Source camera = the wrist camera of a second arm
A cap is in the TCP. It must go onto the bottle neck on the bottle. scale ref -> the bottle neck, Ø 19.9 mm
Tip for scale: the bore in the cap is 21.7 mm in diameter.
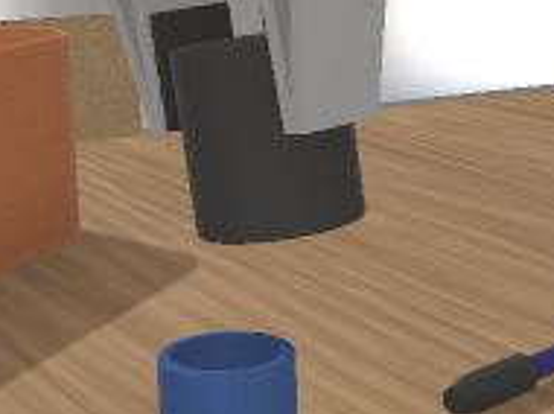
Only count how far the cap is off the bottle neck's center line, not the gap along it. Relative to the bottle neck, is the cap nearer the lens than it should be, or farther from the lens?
Farther

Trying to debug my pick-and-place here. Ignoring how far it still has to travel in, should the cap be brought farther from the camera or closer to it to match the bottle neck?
Closer

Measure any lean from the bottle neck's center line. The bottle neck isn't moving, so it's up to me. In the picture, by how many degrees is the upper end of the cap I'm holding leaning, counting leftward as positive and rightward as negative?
7°

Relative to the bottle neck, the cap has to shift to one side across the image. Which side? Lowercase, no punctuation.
left

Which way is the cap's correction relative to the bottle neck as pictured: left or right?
Left

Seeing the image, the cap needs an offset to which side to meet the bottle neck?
The left

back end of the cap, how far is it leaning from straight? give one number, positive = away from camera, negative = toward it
+3°

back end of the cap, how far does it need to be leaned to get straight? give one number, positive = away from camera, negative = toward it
-3°
